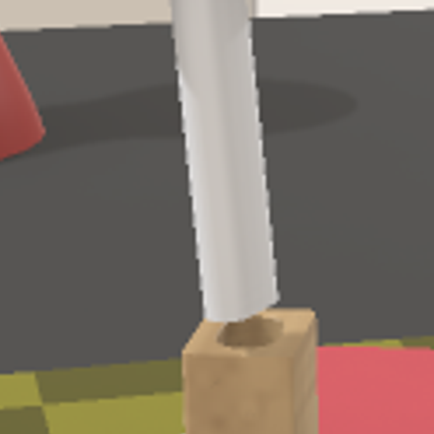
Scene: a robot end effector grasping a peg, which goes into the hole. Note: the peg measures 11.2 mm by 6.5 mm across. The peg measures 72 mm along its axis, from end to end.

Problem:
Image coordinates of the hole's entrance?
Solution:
(250, 331)
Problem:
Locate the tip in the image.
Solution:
(241, 307)
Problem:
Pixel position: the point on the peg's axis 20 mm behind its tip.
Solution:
(225, 156)
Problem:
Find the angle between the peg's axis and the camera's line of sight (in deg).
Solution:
71
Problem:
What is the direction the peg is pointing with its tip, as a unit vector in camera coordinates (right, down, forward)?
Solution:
[0.10, 0.97, 0.22]
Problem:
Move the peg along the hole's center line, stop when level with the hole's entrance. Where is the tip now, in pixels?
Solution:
(242, 344)
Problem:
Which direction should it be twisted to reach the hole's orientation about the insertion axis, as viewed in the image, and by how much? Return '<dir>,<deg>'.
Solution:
counterclockwise,25
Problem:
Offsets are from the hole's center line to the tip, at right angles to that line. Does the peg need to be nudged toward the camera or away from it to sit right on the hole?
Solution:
Away from it
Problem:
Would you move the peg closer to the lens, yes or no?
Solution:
No
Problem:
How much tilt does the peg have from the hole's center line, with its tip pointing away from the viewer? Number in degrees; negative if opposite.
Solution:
1
